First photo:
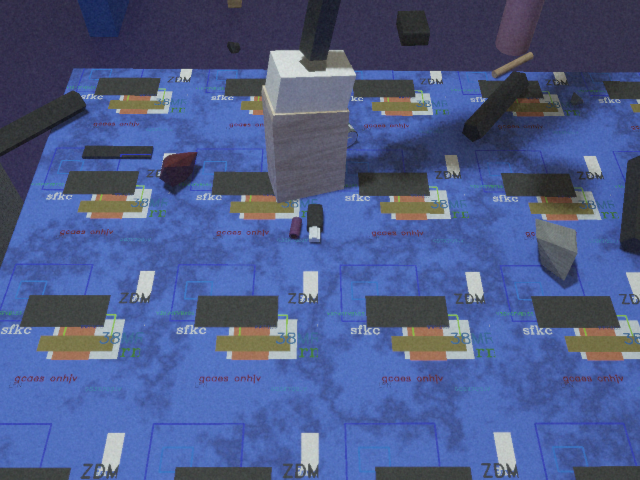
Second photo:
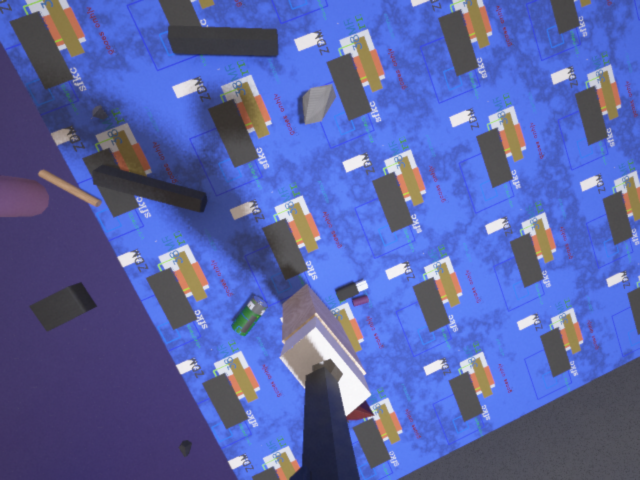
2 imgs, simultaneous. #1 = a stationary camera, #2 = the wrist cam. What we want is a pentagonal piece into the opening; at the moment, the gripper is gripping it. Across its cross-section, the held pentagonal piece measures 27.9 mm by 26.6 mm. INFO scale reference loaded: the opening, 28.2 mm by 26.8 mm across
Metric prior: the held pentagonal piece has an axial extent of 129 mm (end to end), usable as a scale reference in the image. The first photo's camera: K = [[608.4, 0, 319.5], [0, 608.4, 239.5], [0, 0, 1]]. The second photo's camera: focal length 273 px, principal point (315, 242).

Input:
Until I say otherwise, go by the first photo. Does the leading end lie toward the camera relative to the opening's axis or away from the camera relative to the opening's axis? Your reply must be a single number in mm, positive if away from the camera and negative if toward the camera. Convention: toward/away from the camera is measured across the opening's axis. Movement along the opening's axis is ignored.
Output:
5.9

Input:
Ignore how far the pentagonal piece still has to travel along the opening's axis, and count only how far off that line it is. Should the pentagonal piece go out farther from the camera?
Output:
No

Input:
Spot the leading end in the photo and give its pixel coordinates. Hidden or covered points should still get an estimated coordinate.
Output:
(313, 53)

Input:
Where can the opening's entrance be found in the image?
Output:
(313, 63)

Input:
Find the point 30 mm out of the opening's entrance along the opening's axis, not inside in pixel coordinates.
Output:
(319, 36)

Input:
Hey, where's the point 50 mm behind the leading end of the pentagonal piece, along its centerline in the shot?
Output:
(324, 6)

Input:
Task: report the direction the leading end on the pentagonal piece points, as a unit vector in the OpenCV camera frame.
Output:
[-0.19, 0.60, 0.78]

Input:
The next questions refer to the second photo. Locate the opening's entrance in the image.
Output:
(326, 375)

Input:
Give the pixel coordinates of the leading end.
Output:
(320, 383)

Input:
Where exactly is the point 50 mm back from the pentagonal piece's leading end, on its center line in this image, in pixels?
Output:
(323, 418)

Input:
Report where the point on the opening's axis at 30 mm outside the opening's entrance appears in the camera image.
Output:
(328, 393)

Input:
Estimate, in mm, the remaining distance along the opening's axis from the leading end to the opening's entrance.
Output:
7.2 mm

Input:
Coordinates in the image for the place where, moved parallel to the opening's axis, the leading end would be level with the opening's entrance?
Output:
(320, 379)

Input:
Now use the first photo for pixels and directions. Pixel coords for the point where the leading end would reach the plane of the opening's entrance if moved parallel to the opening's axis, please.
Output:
(312, 59)

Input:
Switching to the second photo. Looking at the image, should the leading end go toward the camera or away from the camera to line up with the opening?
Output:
toward
